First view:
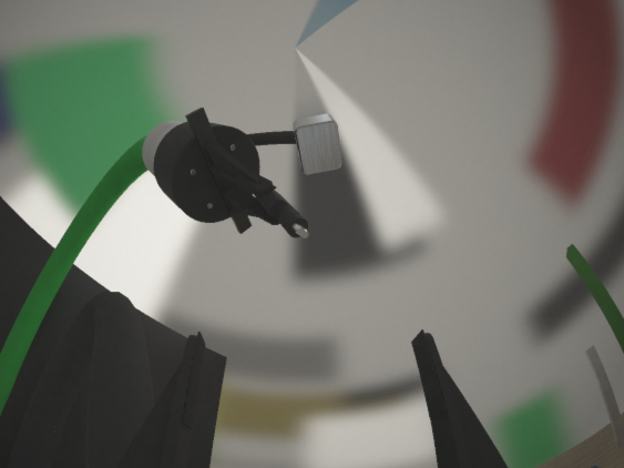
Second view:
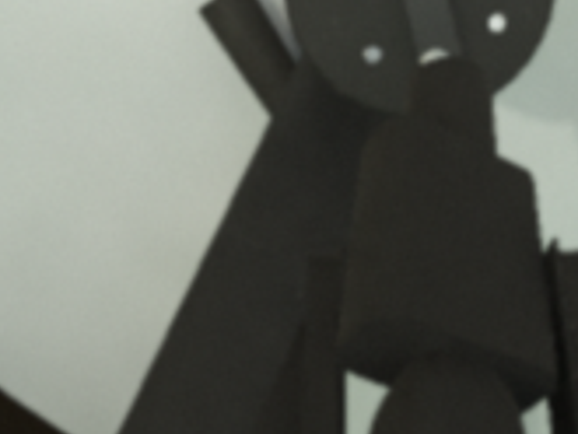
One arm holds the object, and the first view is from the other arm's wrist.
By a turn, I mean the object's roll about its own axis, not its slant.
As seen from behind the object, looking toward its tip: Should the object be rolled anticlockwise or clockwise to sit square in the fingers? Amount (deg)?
Anticlockwise, 28°
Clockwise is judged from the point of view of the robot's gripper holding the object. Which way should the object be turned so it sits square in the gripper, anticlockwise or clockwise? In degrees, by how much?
Anticlockwise, 28°
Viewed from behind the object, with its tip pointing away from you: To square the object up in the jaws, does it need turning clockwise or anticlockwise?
Anticlockwise
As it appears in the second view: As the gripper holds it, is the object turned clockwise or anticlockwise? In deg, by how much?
Clockwise, 28°
